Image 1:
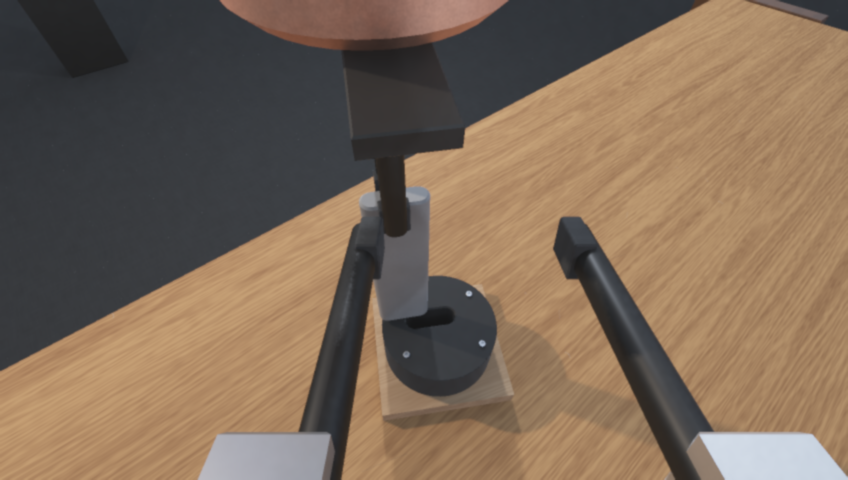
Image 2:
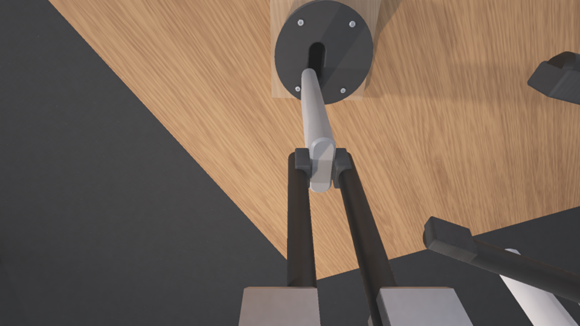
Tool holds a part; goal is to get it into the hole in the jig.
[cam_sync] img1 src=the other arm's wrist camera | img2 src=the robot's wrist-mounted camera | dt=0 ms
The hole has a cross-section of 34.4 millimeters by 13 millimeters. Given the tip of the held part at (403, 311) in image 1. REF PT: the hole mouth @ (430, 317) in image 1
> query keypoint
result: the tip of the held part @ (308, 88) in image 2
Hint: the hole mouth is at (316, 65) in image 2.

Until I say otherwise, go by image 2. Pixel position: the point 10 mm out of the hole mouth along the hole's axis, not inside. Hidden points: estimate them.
(316, 68)
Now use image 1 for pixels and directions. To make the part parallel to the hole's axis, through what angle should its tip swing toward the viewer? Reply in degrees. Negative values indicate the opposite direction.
+2
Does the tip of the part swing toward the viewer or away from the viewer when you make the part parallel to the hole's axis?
toward
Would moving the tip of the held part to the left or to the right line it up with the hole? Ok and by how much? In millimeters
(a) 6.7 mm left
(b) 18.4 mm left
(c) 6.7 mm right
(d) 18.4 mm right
d
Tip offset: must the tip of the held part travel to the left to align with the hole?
no
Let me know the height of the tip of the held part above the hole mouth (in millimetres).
3.8 mm
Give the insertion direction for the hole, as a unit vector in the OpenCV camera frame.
[-0.01, 0.63, 0.77]
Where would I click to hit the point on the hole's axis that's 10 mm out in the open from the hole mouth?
(430, 310)
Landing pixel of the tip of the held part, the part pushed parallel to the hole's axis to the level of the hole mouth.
(403, 313)
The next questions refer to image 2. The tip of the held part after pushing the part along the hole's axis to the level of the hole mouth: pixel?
(308, 86)
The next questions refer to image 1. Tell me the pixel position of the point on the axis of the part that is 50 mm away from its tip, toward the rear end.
(400, 271)
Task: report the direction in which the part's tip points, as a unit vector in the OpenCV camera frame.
[0.00, 0.60, 0.80]
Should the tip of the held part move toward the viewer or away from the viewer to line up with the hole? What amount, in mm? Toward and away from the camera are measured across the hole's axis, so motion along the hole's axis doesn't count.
toward, 3.0 mm
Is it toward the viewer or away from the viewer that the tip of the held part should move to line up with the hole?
toward
